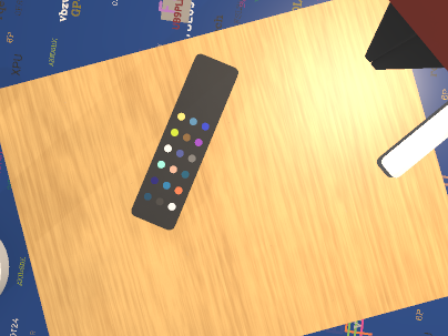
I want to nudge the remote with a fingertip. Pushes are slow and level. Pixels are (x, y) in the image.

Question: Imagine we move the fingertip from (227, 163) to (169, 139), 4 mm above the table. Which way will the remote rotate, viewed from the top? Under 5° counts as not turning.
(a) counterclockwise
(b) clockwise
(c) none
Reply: b
